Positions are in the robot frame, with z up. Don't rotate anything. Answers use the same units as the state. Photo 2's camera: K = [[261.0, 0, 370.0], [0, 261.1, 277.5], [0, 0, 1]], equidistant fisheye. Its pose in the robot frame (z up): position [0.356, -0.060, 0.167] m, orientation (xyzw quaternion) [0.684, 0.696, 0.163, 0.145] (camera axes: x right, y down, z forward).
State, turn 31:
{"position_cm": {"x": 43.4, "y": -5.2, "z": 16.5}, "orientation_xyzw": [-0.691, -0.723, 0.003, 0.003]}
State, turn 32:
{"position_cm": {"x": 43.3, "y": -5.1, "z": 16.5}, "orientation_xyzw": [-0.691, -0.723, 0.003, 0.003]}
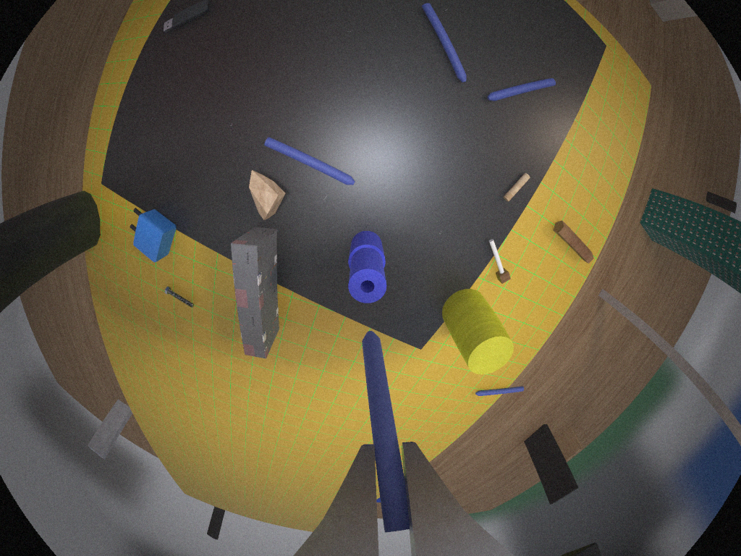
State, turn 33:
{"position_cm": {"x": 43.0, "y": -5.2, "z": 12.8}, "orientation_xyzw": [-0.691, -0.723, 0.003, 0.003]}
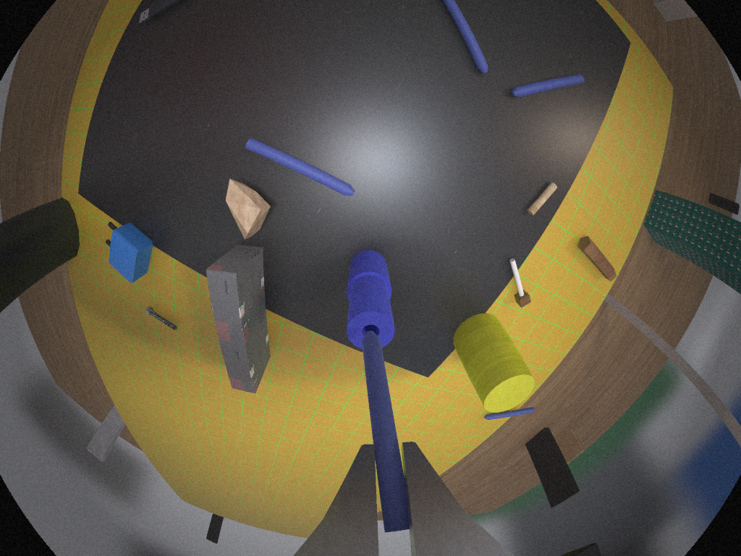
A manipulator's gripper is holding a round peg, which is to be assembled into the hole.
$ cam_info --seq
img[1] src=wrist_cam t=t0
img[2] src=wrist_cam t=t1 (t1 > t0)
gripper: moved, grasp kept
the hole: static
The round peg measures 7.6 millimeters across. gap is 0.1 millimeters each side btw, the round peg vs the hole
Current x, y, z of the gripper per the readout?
{"x": 43.0, "y": -5.2, "z": 12.8}
